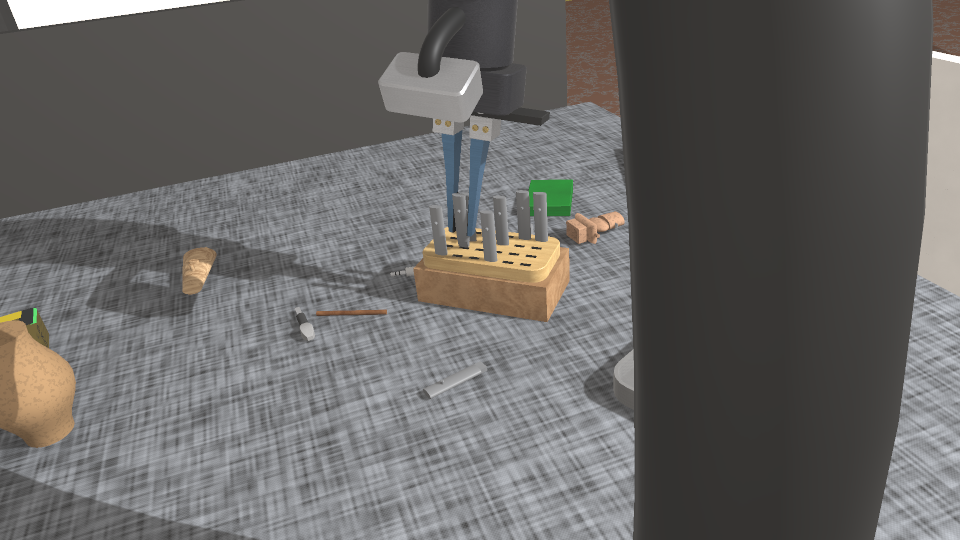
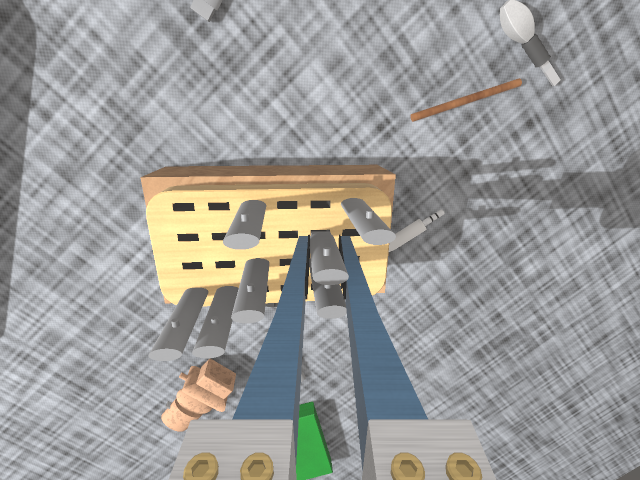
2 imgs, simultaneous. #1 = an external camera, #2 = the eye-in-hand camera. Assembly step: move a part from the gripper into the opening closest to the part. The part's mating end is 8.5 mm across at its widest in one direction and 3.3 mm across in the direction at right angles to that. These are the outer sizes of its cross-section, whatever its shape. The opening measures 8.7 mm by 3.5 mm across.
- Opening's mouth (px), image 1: x=464, y=247
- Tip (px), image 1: x=464, y=245
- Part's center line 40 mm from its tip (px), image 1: x=459, y=203
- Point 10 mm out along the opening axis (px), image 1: x=463, y=236
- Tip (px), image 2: x=320, y=234
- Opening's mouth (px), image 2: x=320, y=233
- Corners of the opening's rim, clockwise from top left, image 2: x=310, y=230, x=329, y=229, x=329, y=237, x=310, y=237
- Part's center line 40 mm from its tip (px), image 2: x=328, y=268
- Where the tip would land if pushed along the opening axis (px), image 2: x=320, y=233
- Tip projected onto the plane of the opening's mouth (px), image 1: x=464, y=247
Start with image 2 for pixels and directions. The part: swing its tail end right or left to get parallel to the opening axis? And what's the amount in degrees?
Right, 1°
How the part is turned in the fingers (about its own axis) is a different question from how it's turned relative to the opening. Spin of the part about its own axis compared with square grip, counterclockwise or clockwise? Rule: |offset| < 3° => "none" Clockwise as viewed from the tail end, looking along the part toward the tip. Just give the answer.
none
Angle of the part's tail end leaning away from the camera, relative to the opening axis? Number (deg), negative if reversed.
-5
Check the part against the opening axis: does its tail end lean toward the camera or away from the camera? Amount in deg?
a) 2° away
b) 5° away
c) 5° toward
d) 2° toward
c
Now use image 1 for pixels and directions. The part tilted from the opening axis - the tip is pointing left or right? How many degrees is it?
0°
